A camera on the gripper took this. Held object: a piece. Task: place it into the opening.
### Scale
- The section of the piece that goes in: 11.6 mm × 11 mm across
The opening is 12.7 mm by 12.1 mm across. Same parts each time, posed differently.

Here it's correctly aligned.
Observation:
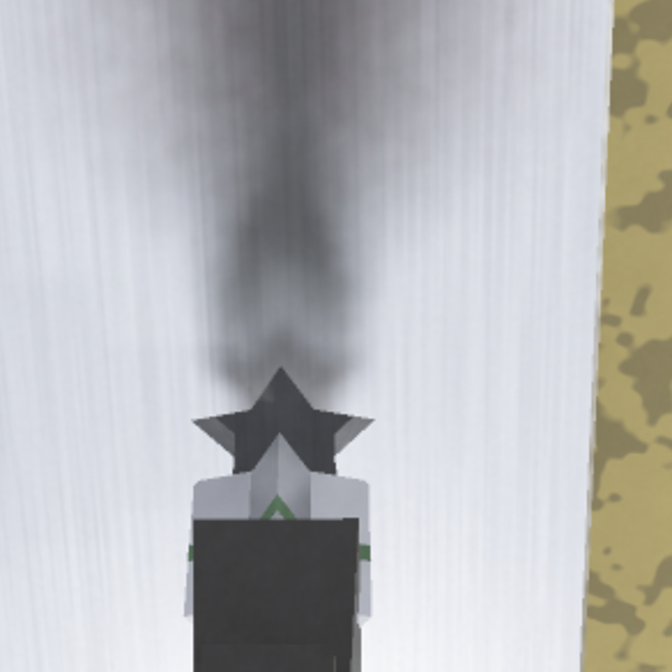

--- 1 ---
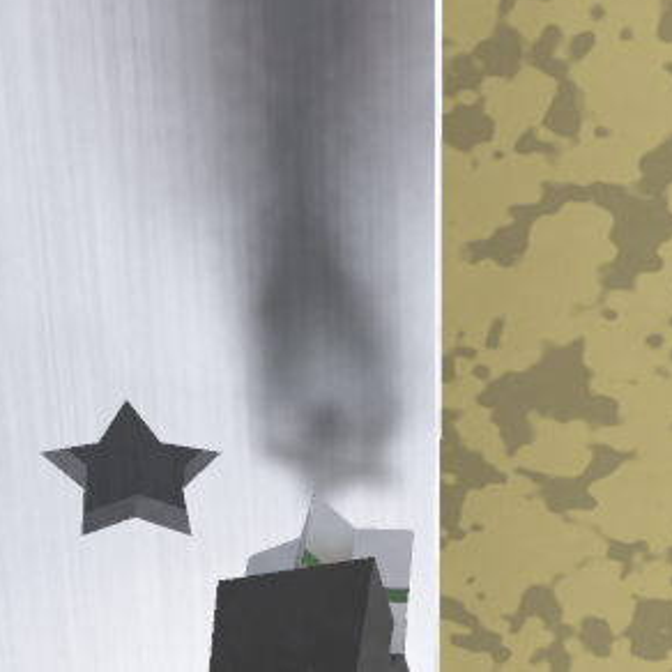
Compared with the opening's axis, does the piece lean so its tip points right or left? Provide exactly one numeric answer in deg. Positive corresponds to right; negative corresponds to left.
5
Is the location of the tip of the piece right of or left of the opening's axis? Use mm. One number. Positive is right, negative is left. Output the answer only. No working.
14.5
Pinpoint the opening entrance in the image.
(132, 476)
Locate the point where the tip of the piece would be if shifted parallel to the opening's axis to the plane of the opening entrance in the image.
(338, 508)

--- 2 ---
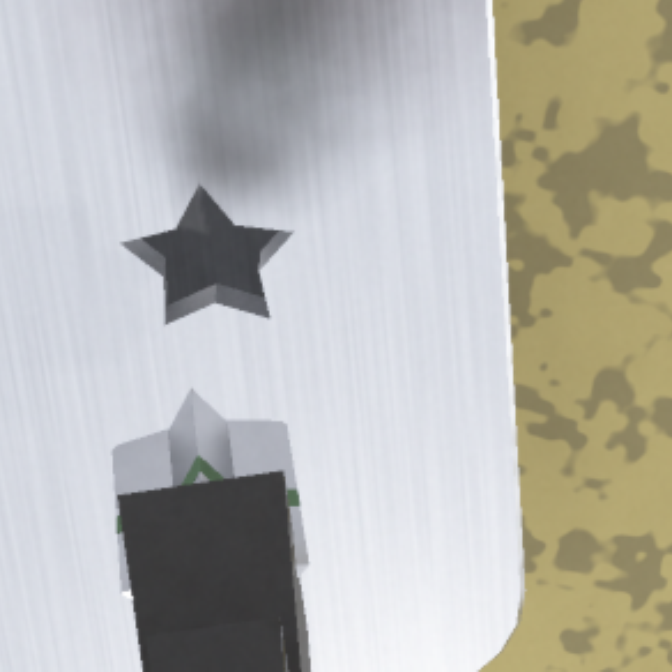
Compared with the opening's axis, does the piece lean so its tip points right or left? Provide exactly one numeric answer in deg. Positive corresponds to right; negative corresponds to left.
-7
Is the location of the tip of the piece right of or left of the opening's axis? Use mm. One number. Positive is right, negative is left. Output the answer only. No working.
0.5
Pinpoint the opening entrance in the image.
(209, 261)
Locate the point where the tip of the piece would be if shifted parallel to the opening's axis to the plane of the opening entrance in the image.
(214, 292)

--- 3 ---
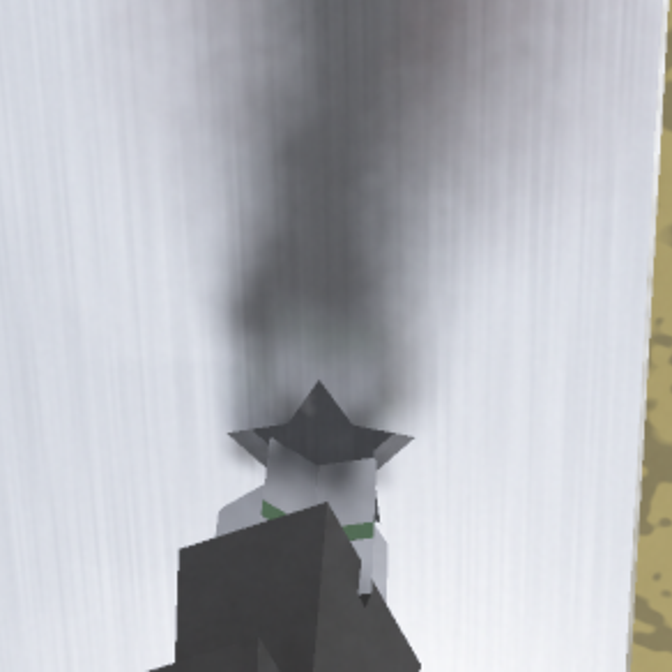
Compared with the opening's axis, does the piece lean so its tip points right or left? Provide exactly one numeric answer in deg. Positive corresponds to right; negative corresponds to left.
0
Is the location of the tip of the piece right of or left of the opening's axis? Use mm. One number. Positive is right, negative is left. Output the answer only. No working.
-0.6
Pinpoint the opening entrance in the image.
(321, 459)
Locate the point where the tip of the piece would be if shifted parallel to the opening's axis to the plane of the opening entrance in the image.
(310, 476)

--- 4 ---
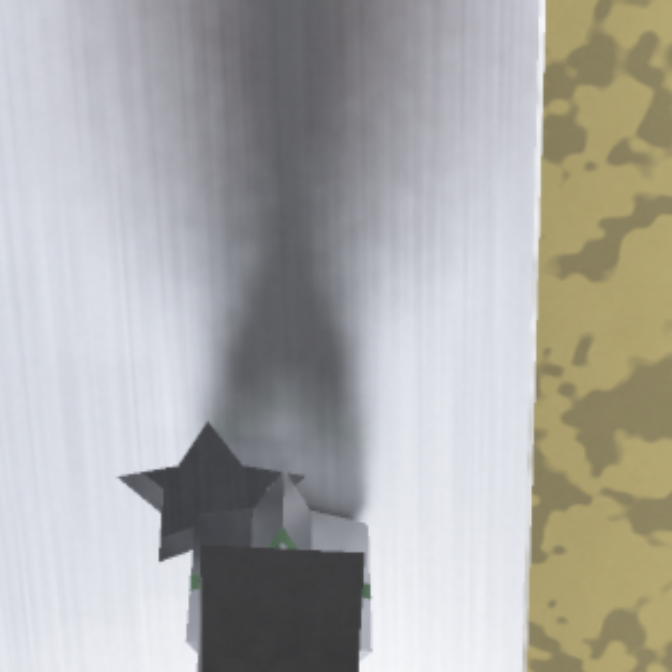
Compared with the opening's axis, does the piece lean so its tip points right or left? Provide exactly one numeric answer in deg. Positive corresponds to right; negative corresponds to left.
0
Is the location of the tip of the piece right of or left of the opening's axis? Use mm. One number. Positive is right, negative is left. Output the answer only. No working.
4.7
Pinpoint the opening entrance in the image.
(212, 500)
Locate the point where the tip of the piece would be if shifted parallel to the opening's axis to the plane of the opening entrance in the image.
(281, 535)

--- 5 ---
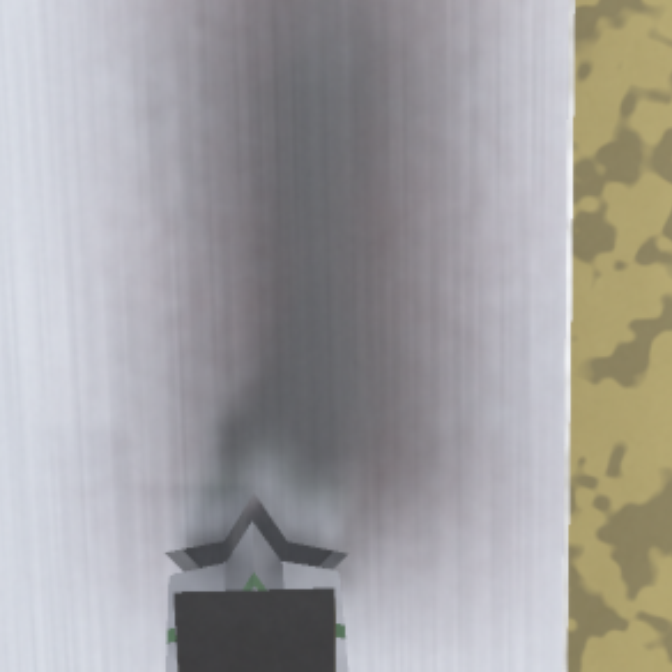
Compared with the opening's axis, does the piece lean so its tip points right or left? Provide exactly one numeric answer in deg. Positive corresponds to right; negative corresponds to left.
-4
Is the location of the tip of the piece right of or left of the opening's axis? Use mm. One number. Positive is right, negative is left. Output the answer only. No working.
-0.1
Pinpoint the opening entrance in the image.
(256, 580)
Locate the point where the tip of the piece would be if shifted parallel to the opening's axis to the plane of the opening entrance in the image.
(255, 580)

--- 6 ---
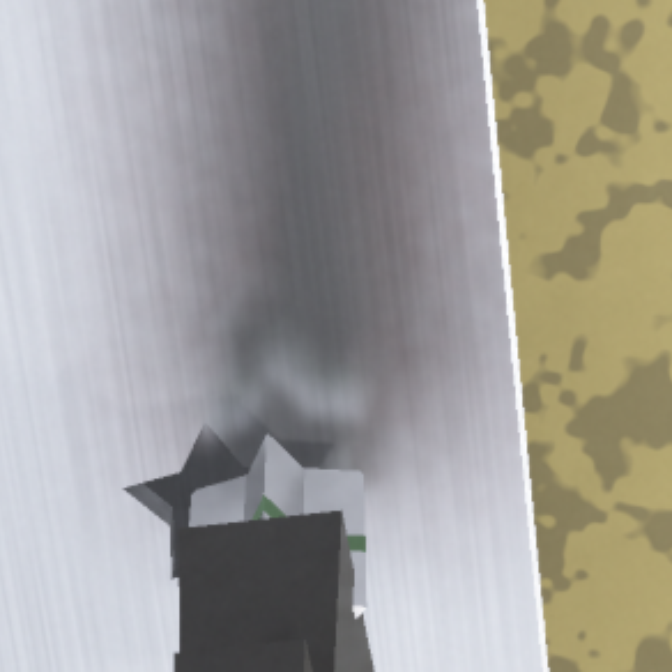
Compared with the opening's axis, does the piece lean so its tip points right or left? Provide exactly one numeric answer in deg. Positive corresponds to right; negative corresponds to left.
-2
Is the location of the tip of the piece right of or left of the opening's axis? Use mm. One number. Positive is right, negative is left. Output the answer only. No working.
4.3
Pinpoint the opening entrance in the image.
(217, 507)
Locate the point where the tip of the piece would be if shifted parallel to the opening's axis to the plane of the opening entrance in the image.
(283, 478)

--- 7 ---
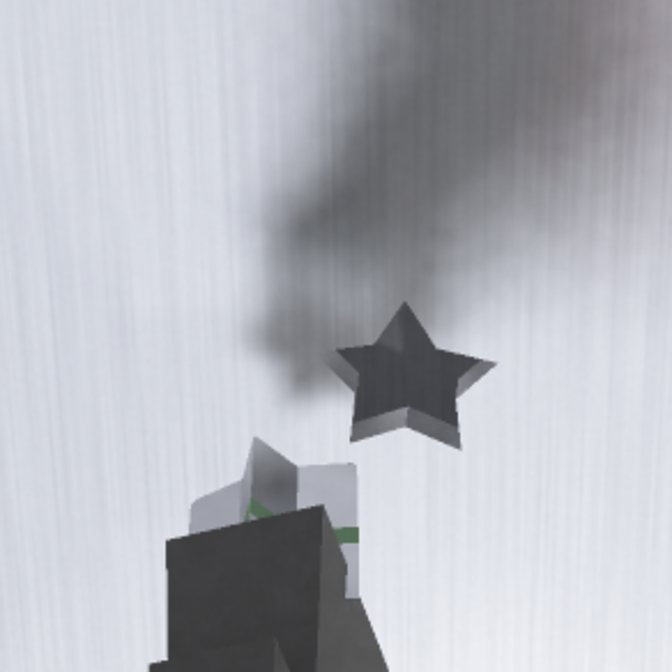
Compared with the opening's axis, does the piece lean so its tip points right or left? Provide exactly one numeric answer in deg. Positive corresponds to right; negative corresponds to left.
-7
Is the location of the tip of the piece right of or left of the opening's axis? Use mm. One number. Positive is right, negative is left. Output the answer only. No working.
-6.7
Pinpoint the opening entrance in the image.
(405, 382)
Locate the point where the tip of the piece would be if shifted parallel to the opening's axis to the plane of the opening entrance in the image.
(299, 423)
